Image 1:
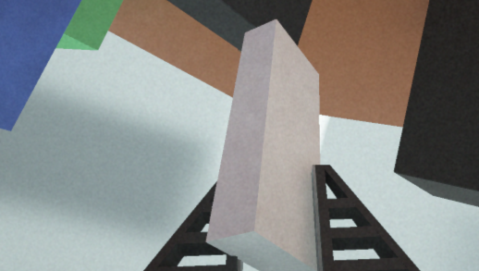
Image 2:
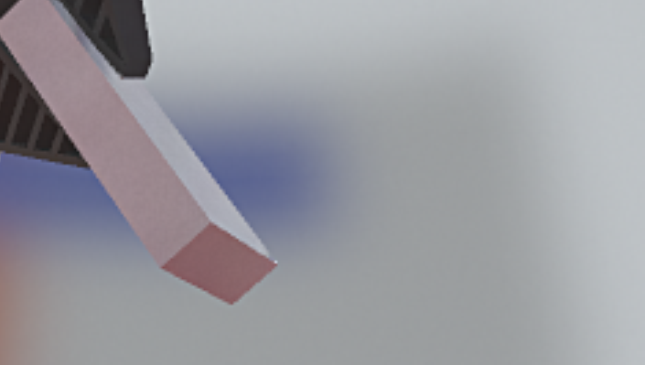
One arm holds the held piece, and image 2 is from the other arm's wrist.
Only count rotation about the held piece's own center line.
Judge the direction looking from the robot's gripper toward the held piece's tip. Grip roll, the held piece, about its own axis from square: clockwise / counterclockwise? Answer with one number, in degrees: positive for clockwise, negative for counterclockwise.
-32
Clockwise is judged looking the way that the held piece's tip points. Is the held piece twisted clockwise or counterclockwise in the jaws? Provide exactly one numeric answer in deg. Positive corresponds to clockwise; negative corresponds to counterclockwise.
-32
